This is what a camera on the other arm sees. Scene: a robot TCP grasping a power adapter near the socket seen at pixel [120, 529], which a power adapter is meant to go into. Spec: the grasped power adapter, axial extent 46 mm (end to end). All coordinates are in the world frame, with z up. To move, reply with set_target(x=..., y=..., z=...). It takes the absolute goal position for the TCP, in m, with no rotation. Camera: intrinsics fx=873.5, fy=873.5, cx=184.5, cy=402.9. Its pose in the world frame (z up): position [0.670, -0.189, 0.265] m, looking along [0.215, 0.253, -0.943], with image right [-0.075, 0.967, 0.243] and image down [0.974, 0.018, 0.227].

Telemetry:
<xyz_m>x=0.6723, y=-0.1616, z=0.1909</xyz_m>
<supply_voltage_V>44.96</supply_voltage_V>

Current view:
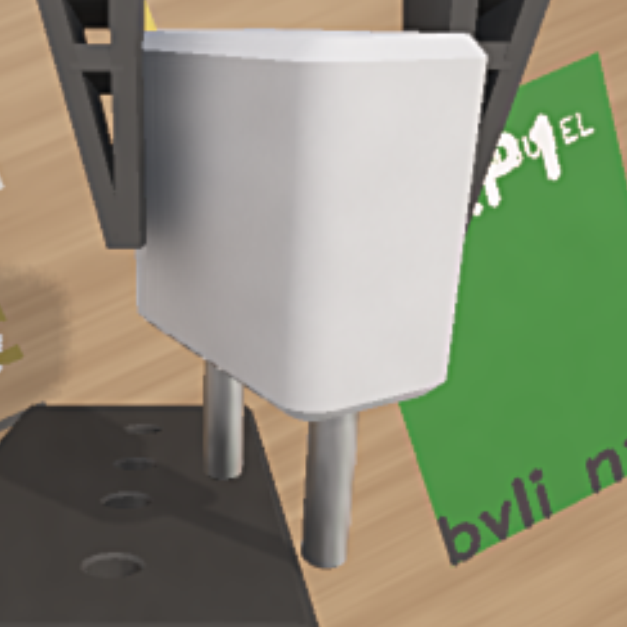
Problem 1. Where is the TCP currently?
x=0.6723, y=-0.1616, z=0.1909
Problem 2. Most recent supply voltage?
44.96 V
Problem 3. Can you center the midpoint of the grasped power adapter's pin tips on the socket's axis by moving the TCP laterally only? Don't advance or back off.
set_target(x=0.6735, y=-0.1763, z=0.1861)
